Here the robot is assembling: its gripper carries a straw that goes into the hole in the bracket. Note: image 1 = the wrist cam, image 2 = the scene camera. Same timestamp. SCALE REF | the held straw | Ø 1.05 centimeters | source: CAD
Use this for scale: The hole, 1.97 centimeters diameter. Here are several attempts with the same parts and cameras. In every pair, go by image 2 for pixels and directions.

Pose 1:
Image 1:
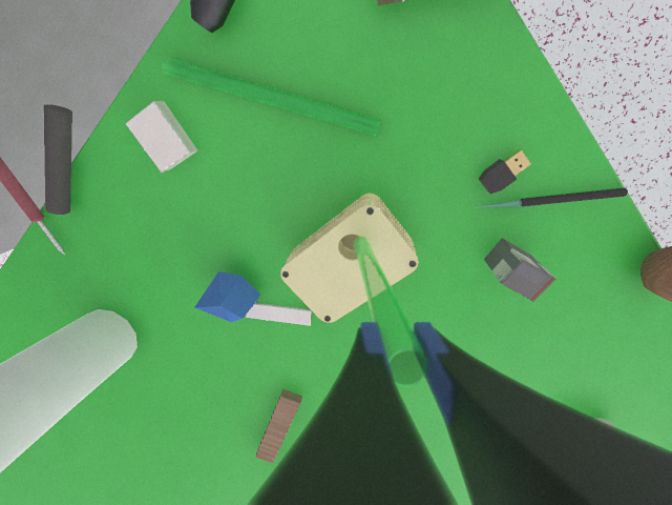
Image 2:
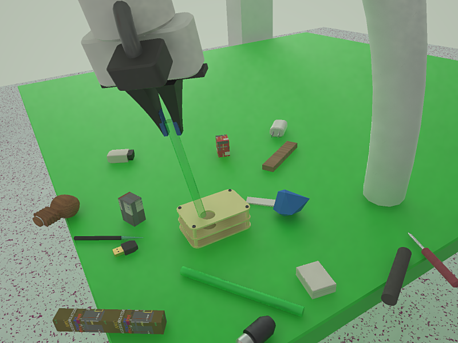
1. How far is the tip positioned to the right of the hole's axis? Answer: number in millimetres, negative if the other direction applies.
-7.0

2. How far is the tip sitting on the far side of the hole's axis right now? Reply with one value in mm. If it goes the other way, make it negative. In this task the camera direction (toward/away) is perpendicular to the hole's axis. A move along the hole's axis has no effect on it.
-1.2
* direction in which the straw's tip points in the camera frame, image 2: [0.20, 0.76, 0.63]
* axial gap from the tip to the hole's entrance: 1.3 mm

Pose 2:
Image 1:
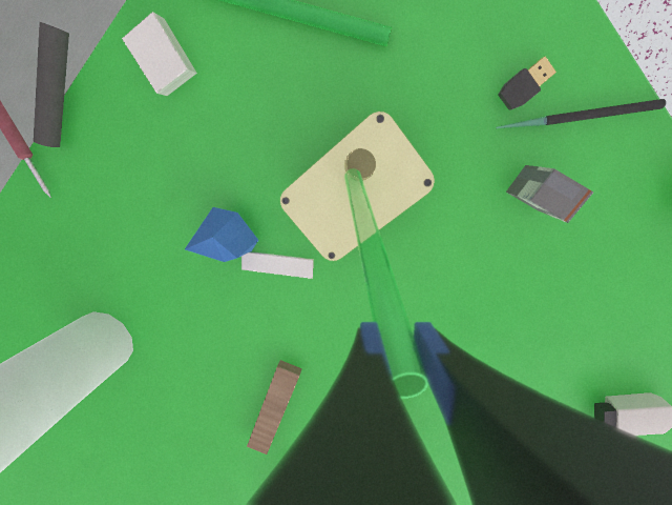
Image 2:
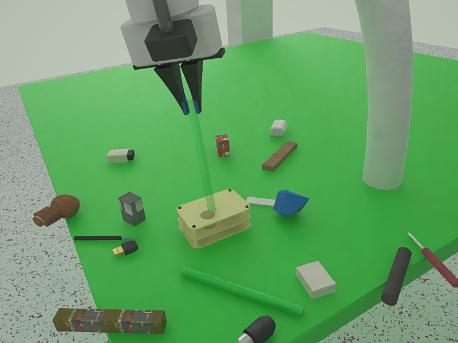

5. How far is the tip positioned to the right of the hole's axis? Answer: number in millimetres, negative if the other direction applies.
6.3

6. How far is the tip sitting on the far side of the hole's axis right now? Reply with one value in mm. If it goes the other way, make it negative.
5.5
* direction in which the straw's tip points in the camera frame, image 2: [0.17, 0.96, 0.22]
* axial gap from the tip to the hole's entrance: 1.8 mm

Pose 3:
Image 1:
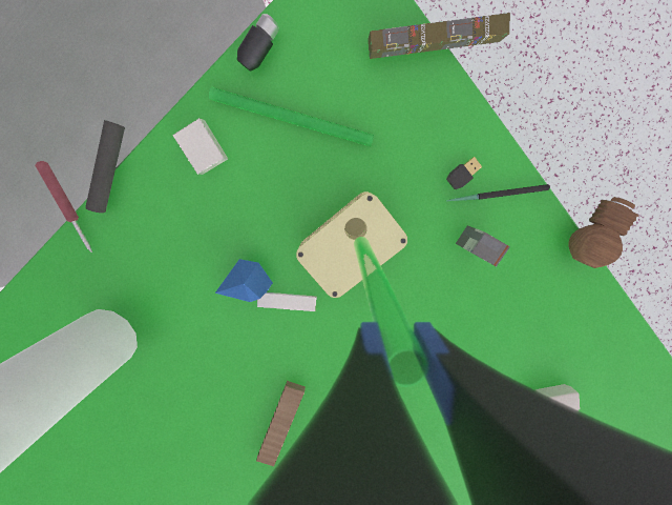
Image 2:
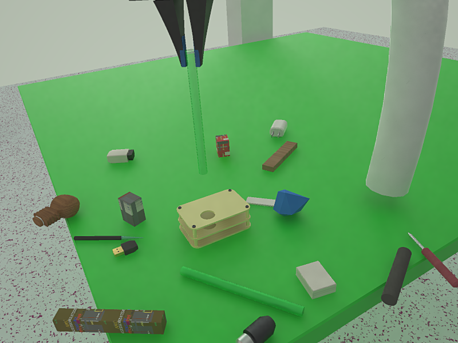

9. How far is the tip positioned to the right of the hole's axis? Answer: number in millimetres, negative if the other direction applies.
0.0

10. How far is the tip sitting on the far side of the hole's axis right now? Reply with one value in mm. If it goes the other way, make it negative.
0.0
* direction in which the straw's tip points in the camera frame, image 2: [0.06, 0.86, 0.50]
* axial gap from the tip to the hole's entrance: 64.4 mm

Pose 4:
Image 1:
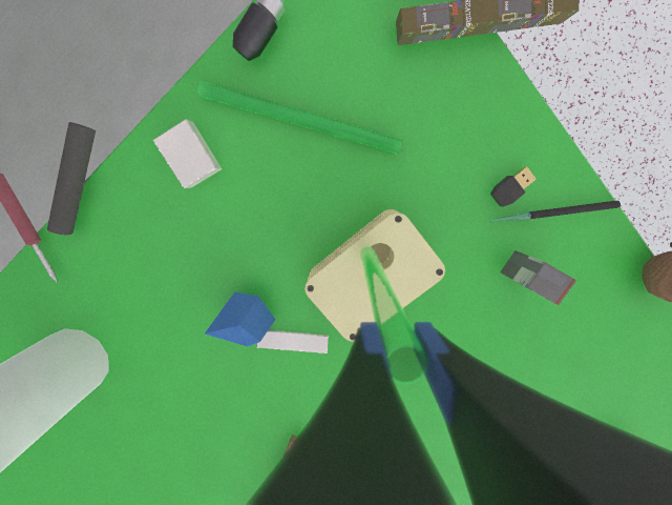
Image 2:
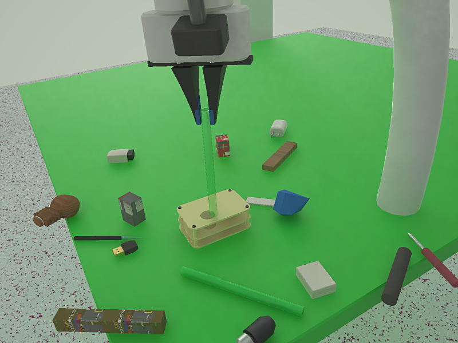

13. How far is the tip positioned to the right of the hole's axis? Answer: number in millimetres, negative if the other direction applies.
7.7

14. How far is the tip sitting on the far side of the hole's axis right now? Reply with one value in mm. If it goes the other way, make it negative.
-4.8
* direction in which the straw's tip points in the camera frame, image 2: [0.04, 0.84, 0.54]
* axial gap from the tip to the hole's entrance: 2.5 mm

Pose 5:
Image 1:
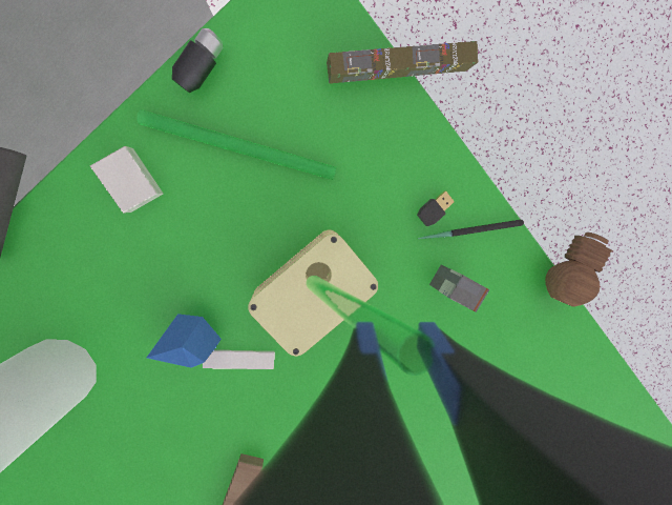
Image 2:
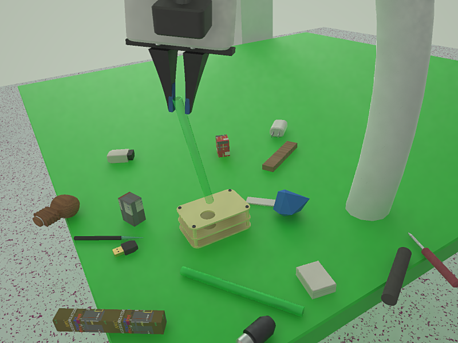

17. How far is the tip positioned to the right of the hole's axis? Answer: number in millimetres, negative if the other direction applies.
4.6

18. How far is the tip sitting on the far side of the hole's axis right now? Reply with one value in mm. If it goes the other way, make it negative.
-1.2
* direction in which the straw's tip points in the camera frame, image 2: [0.21, 0.78, 0.59]
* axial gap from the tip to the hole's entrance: 21.9 mm

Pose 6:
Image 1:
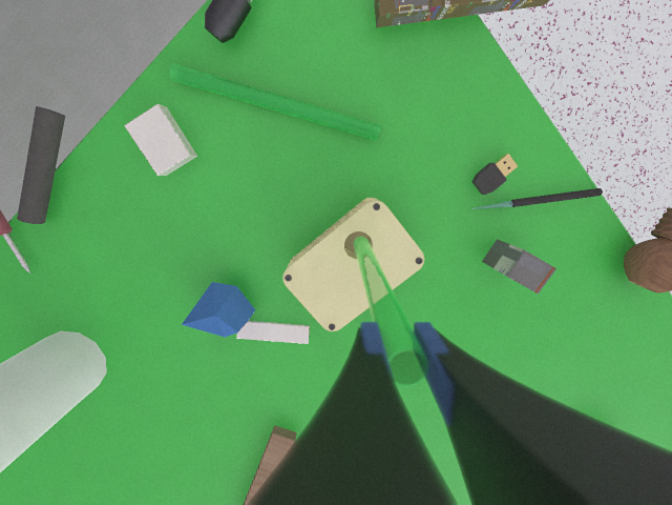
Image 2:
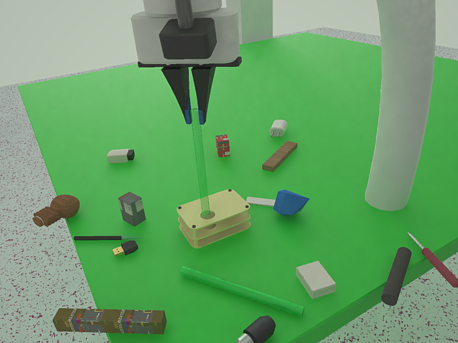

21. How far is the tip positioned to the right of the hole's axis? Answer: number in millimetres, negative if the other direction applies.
-2.0

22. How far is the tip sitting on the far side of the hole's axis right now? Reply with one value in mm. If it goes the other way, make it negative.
-0.7
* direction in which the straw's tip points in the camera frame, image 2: [0.06, 0.86, 0.50]
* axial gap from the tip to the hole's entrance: 0.2 mm
